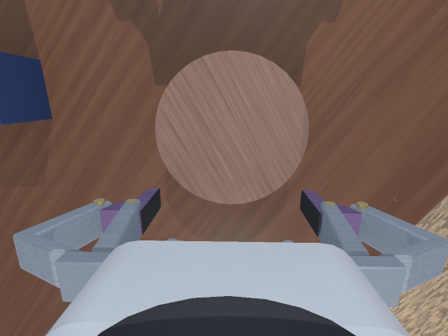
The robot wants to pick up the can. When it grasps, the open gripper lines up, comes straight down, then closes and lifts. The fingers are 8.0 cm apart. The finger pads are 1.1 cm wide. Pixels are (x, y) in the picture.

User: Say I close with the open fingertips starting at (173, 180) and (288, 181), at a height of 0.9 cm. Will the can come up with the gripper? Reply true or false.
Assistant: false
